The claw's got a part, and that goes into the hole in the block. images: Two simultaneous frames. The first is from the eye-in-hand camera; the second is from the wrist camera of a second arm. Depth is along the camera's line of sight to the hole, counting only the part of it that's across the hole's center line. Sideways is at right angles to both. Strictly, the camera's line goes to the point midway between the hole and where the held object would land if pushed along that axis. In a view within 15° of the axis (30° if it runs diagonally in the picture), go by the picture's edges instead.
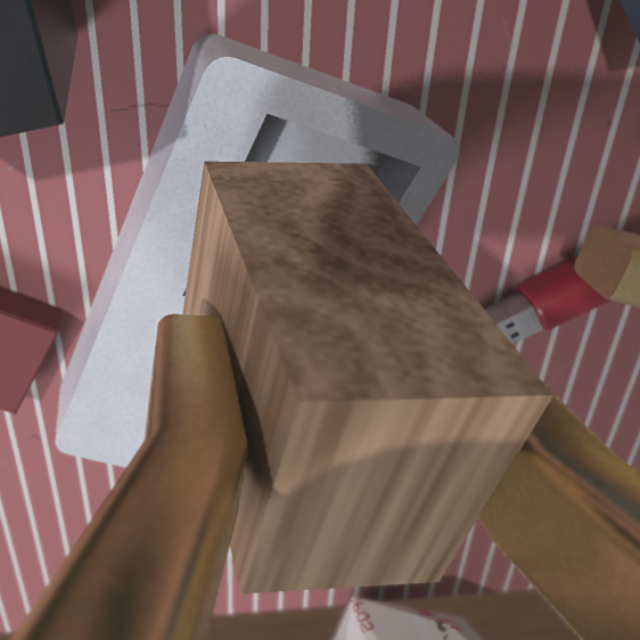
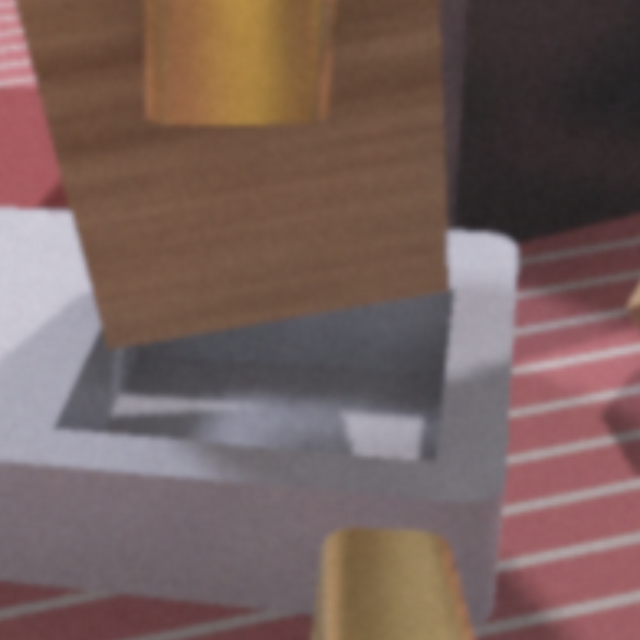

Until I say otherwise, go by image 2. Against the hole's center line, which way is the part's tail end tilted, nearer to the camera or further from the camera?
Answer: Nearer
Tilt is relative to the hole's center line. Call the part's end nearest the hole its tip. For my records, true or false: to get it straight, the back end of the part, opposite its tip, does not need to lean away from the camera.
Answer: False
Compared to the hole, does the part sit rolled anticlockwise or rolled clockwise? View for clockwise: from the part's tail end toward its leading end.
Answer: Anticlockwise
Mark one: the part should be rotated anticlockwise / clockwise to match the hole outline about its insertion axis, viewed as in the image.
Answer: clockwise
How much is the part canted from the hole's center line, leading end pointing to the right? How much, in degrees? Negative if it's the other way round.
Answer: 5
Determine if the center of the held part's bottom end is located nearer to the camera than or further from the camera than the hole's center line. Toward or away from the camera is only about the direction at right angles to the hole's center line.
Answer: Further
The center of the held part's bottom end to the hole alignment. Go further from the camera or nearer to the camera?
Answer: Nearer
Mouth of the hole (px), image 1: (296, 234)
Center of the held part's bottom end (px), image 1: (266, 252)
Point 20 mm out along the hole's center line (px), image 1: (324, 289)
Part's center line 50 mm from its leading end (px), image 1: (371, 487)
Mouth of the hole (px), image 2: (265, 355)
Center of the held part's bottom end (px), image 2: (263, 245)
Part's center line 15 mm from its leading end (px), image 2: (245, 131)
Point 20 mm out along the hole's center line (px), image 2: (257, 201)
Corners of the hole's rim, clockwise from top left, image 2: (127, 270), (455, 289), (436, 461), (52, 429)
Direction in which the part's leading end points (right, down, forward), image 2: [0.15, 0.73, 0.67]
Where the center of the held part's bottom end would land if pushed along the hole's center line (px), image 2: (266, 314)
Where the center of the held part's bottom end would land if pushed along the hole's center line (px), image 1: (256, 228)
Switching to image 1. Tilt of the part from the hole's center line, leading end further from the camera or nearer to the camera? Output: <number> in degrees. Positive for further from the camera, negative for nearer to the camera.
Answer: -7
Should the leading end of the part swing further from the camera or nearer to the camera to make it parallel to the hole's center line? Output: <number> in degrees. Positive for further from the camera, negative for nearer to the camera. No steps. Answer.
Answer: 7
